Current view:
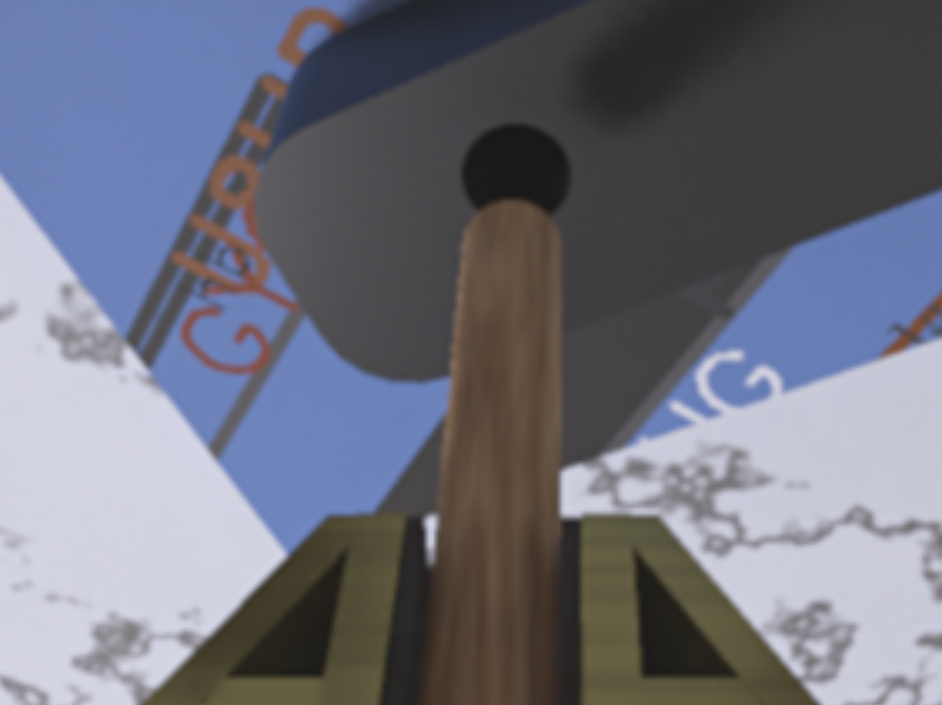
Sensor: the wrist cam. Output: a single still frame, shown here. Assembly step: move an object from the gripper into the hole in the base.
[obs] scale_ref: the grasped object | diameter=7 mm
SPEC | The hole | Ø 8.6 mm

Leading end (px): (512, 245)
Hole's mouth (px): (516, 176)
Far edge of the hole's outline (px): (513, 226)
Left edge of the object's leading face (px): (463, 242)
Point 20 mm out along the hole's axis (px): (509, 314)
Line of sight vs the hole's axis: 26°
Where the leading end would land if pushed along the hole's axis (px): (516, 167)
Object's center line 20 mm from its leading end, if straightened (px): (504, 408)

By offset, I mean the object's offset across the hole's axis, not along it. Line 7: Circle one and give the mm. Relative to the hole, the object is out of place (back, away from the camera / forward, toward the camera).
Forward, toward the camera, 0.7 mm

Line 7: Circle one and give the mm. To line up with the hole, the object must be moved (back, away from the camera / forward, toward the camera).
Back, away from the camera, 0.7 mm

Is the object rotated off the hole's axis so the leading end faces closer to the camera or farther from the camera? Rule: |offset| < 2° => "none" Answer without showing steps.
none
